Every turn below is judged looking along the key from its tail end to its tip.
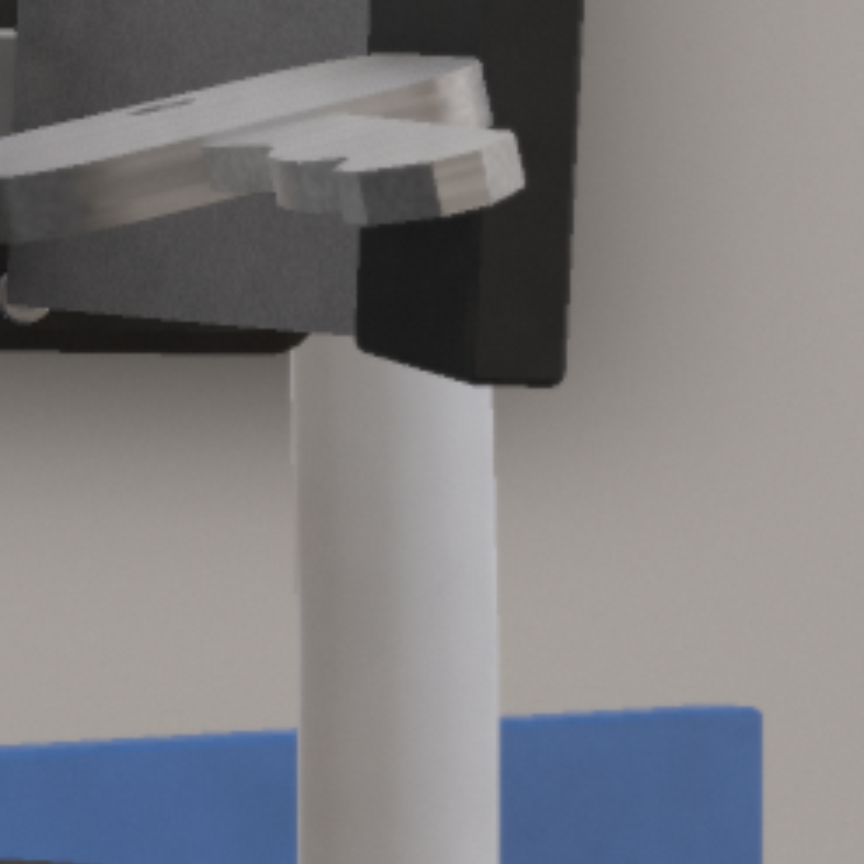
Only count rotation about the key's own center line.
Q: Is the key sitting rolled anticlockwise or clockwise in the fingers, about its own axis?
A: Clockwise
